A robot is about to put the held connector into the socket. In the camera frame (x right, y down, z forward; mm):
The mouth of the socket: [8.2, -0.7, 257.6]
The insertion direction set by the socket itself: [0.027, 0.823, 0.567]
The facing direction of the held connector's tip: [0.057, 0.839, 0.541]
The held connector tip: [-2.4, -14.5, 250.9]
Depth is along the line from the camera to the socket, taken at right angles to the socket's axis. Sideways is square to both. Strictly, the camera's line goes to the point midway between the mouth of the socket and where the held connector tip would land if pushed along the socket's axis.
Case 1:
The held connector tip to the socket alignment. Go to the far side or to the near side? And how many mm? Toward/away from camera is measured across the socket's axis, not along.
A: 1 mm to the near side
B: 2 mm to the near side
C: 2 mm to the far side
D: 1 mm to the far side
B
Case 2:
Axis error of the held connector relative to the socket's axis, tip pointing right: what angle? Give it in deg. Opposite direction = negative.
1.7
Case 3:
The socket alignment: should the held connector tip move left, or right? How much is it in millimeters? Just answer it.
right, 10 mm
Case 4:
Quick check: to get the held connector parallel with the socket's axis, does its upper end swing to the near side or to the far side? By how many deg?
near side, 1.7°
